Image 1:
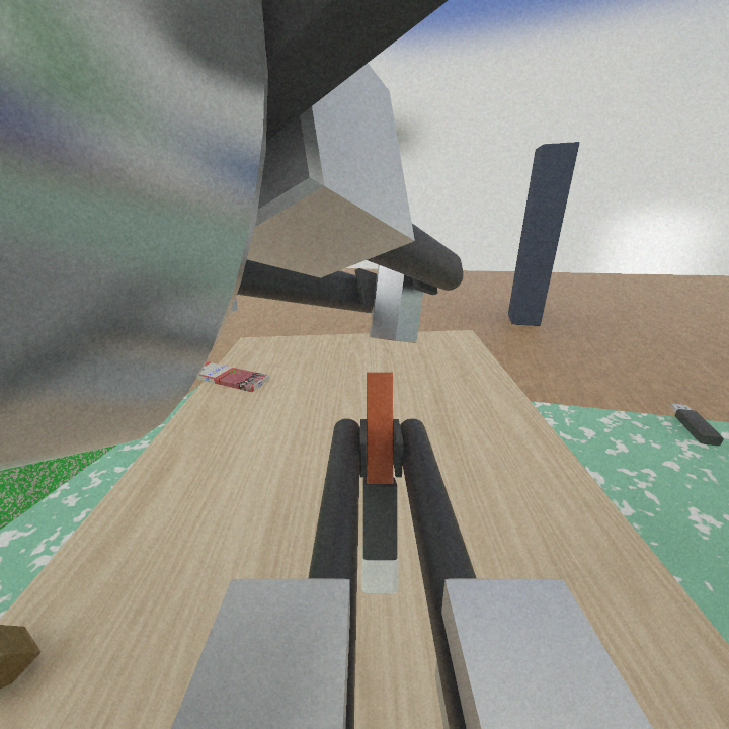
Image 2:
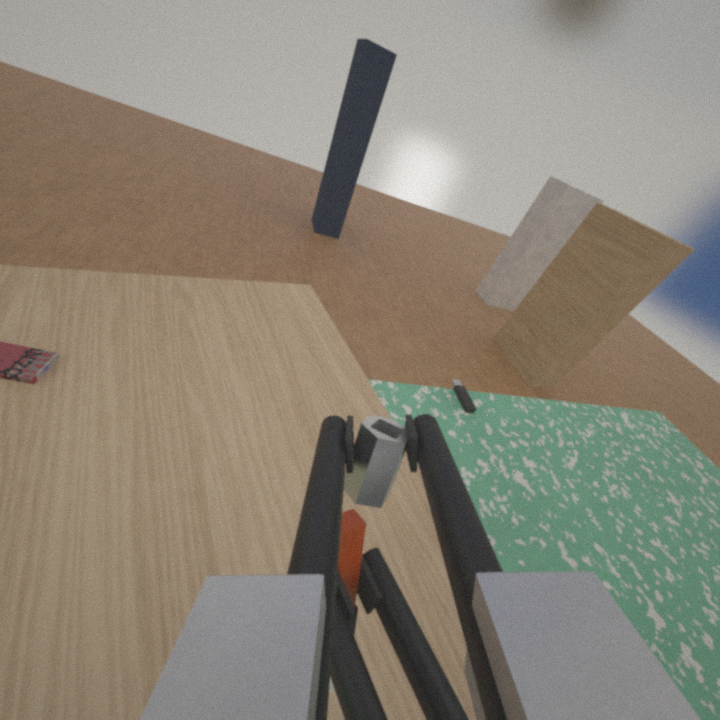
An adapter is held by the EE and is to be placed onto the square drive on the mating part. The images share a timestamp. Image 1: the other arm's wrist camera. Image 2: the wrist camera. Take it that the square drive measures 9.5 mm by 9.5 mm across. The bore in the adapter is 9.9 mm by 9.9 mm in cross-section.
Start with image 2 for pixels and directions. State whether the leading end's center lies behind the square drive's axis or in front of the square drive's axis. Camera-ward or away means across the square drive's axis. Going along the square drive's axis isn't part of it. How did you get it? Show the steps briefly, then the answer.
Image 2: leading end at [365, 490], square drive at [349, 519]
Image 1: leading end at [391, 340], square drive at [379, 372]
Let g be the gap along the axis, d the offset away from image 2's camera, and s the offset to the right in image 2
s ≈ 4.3 mm
In image 2 it looks 10.4 mm out along the axis: 0.78 g + 0.63 d - 0.01 s = 10.4
In image 1 it looks 11.9 mm out along the axis: 1.0 g - 0.01 d + 0.01 s = 11.9
Solving: g = 11.9 mm, d = 1.9 mm
Final answer: behind
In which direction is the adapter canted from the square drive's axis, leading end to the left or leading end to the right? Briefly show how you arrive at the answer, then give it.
Leading end at [365, 490]
20 mm back along its center line: [381, 445]
If it were straight, that would be at [371, 442]
The difference has a component of 9.9 px to the right
At about 2.79 px/mm, that's 9.9 / 2.79 = 3.5 mm
Its rear end leans asin(3.5 / 20) = 10° that way, so its leading end points to the left
Final answer: left
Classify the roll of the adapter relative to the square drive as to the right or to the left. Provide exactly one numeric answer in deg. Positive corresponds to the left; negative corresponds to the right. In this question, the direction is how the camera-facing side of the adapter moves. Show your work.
Across its leading end, its midline runs from [345, 480] to [385, 501]
Matched to the square drive, that would run from [353, 476] to [377, 506]
So it's rolled about 33° to the right
Final answer: -33
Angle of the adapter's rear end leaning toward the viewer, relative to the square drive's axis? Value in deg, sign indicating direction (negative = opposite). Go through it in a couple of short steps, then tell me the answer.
Leading end at [365, 490]
20 mm back along its center line: [381, 445]
If it were straight, that would be at [371, 442]
The difference has a component of 0.7 px toward the viewer
At about 1.31 px/mm, that's 0.7 / 1.31 = 0.5 mm
Its rear end leans asin(0.5 / 20) = 1° that way, so its leading end points away from the viewer
Final answer: 1
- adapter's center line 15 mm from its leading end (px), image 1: [397, 299]
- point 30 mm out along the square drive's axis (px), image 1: [379, 292]
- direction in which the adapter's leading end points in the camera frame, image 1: [-0.12, 0.99, 0.09]
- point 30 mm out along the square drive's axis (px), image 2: [358, 447]
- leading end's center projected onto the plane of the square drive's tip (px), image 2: [361, 517]
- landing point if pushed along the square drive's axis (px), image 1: [391, 372]
